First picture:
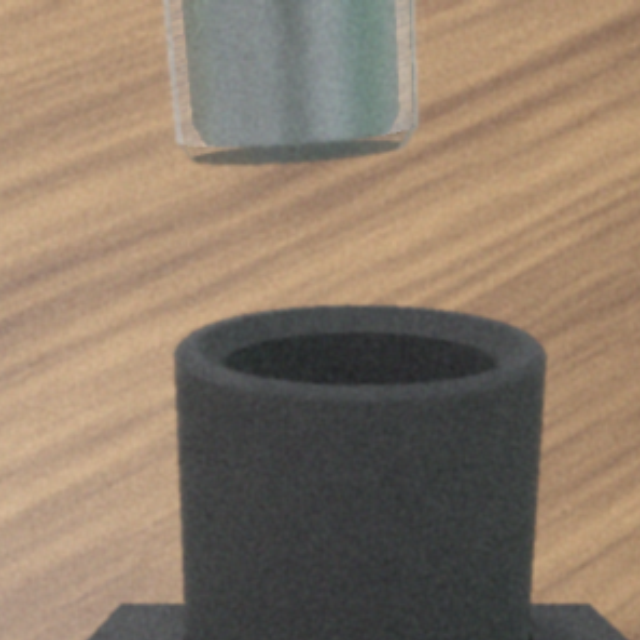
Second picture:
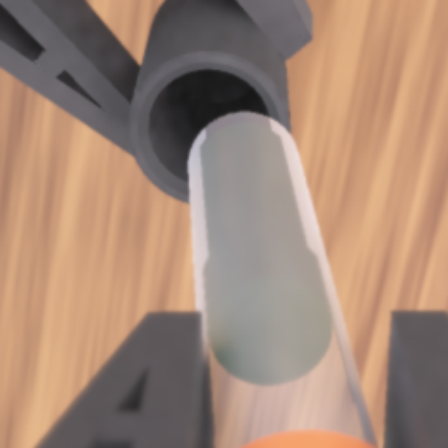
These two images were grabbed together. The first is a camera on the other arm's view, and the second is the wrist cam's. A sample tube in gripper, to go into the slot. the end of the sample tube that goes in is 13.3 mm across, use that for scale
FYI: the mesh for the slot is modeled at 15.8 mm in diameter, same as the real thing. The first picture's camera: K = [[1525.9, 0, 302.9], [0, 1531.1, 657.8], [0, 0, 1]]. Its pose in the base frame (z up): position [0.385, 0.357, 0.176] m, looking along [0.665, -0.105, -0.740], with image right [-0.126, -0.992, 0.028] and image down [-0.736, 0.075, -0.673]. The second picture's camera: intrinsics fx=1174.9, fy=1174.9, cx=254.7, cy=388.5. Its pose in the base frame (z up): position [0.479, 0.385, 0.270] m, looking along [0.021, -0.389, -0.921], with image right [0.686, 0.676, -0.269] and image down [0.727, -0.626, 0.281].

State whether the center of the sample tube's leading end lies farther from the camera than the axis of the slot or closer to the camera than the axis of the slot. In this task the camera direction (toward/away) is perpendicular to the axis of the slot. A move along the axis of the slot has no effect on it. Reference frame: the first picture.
farther

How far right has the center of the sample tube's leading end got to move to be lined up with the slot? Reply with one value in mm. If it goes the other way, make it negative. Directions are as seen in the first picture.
3.4

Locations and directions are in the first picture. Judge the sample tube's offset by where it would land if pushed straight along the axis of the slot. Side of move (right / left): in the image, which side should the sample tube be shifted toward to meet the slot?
Right

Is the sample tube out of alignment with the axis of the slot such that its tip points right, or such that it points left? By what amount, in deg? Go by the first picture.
right, 4°

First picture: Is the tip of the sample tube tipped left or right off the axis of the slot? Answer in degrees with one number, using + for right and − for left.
4

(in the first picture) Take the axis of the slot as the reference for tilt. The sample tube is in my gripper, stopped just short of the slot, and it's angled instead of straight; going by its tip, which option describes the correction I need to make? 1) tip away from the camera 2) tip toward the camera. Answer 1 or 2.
1

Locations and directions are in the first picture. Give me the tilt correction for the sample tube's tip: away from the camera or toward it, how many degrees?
Away from the camera, 2°

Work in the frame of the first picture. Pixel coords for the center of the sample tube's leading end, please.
(298, 152)

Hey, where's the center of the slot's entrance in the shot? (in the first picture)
(359, 343)

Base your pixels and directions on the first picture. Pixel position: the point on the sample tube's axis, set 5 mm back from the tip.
(292, 54)

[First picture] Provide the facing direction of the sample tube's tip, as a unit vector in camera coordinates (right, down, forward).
[0.07, 0.92, 0.40]

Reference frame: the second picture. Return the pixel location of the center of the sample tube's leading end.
(243, 162)

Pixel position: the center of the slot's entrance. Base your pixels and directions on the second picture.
(209, 133)

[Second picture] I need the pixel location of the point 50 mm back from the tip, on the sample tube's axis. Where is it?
(279, 384)

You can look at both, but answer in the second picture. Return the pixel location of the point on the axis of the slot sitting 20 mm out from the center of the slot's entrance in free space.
(203, 198)

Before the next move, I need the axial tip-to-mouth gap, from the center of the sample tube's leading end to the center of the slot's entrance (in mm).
9.9 mm

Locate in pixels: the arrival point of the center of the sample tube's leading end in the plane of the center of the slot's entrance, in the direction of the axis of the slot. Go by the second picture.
(243, 132)

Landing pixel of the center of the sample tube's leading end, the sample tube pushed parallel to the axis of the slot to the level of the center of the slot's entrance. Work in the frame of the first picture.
(299, 331)

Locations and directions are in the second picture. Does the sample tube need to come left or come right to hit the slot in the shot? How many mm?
Left, 4.4 mm

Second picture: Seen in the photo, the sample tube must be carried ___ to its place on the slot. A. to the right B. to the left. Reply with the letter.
B

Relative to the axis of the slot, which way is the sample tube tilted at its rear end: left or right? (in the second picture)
right
